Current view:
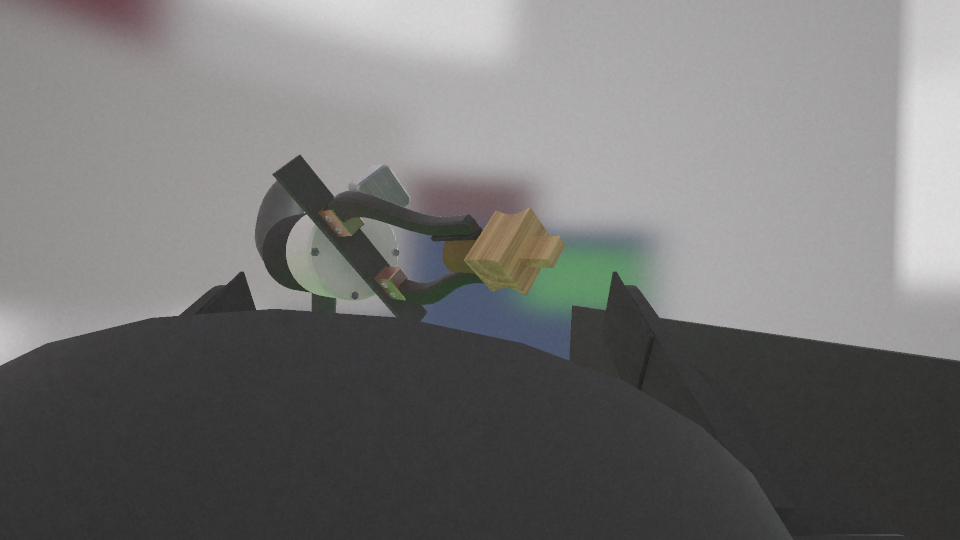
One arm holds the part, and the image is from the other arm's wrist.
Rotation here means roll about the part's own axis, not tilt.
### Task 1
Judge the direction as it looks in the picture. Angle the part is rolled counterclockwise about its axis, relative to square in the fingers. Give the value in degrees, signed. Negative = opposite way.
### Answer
8
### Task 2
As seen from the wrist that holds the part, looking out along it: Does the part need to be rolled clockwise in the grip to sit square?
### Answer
no
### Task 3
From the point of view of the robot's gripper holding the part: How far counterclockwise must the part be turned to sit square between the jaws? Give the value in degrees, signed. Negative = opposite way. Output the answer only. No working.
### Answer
8
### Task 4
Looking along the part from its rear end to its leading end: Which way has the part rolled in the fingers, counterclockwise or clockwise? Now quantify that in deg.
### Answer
clockwise, 8°
